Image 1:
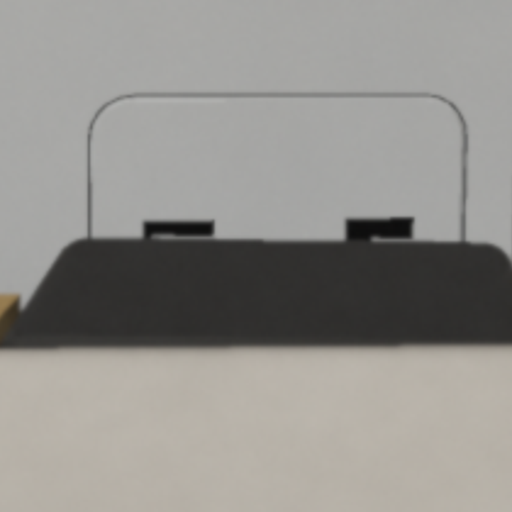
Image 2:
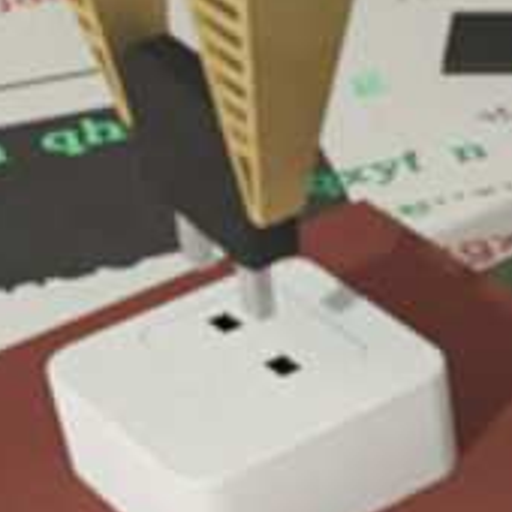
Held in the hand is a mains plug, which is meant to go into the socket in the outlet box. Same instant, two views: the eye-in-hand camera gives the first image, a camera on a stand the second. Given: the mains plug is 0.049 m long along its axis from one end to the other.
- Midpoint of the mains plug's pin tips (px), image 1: (293, 255)
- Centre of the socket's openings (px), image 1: (279, 242)
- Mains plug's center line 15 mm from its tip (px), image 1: (287, 299)
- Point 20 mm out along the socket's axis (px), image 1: (291, 295)
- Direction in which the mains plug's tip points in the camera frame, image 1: [-0.04, -0.15, 0.99]
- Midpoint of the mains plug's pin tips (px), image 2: (229, 287)
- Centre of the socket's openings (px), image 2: (253, 344)
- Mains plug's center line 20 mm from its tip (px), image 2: (218, 205)
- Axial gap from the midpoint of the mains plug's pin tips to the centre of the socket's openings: 14.8 mm
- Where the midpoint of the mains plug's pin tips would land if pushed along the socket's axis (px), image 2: (241, 347)
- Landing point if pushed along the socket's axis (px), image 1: (285, 219)
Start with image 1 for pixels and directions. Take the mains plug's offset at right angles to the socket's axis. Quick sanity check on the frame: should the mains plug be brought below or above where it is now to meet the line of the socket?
Below
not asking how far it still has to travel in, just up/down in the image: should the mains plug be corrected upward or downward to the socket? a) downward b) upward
a
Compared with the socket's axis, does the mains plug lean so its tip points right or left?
Right
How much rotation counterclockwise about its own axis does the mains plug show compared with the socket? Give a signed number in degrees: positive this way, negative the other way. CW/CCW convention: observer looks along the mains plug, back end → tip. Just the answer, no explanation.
0
